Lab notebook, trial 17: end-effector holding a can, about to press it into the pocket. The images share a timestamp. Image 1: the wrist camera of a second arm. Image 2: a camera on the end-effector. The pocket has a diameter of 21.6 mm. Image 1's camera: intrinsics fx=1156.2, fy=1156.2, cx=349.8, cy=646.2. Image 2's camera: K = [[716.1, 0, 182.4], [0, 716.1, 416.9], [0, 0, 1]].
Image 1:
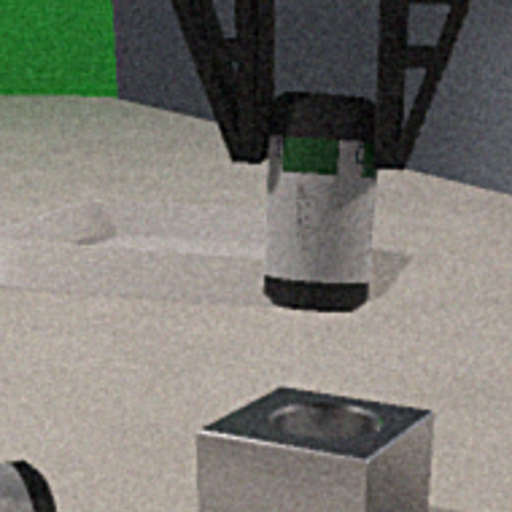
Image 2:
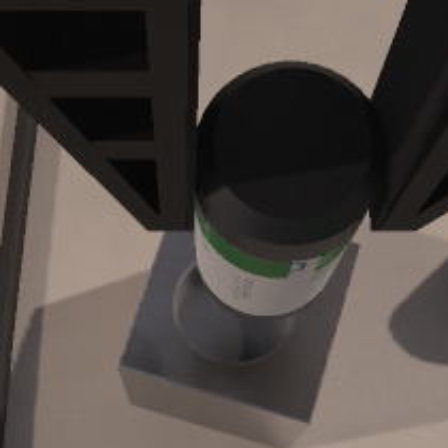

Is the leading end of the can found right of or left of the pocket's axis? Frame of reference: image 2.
right
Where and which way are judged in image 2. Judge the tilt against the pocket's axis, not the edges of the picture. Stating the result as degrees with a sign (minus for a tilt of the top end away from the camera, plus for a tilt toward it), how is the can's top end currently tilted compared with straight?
+6°
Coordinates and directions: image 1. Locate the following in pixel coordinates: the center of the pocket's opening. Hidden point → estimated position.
(325, 419)
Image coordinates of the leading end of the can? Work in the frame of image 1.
(315, 307)
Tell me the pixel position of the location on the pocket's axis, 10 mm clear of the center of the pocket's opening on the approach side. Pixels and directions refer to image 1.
(327, 370)
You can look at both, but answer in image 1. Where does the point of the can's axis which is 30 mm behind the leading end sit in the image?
(324, 139)
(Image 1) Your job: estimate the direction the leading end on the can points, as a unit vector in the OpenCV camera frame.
[-0.07, 0.92, 0.38]
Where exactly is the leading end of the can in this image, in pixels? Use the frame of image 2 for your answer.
(262, 260)
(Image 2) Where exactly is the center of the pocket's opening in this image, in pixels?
(235, 304)
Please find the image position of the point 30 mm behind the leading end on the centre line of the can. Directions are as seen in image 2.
(284, 173)
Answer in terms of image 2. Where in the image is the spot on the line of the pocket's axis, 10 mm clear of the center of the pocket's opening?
(238, 283)
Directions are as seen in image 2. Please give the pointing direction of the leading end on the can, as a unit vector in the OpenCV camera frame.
[0.03, 0.11, 0.99]
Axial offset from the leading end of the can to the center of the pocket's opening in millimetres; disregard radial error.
22.0 mm
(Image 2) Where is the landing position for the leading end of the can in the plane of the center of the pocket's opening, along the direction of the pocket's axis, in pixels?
(250, 310)
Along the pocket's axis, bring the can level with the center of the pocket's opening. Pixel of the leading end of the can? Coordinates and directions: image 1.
(312, 417)
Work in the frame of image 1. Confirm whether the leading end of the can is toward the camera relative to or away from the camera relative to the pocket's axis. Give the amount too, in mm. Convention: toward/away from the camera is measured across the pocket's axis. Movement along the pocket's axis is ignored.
away, 1.5 mm
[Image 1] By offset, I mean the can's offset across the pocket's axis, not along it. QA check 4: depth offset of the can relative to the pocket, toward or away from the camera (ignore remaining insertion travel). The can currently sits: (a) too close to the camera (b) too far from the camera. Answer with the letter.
b
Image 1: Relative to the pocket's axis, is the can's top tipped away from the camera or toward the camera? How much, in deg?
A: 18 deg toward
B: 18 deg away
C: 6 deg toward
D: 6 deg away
D
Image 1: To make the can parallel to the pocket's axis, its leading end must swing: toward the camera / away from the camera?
away
